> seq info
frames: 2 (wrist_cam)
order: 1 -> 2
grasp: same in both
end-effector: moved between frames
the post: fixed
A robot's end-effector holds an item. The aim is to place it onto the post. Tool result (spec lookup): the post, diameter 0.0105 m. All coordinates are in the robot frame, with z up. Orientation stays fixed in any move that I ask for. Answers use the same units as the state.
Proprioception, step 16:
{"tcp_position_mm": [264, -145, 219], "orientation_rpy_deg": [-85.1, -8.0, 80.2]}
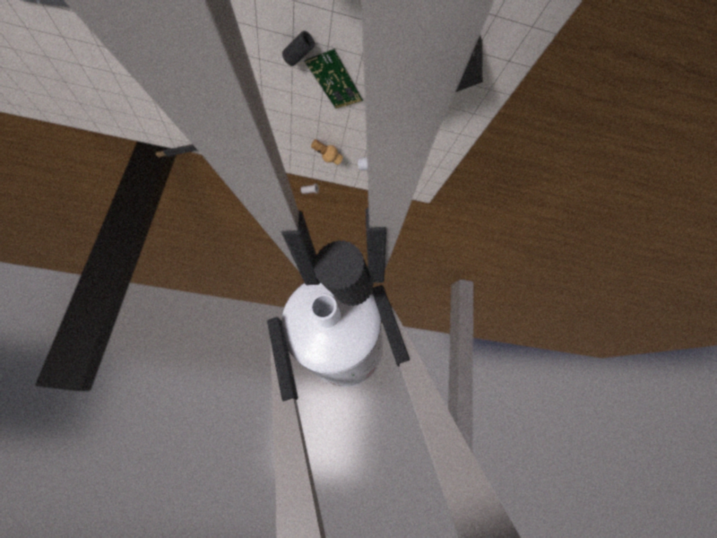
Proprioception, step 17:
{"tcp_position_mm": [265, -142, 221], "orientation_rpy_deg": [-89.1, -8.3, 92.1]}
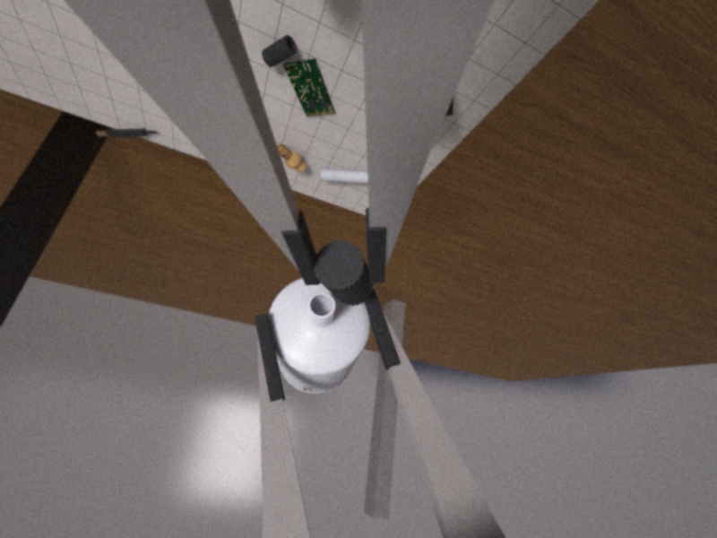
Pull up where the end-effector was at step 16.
[264, -145, 219]

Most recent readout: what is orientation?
[-89.1, -8.3, 92.1]
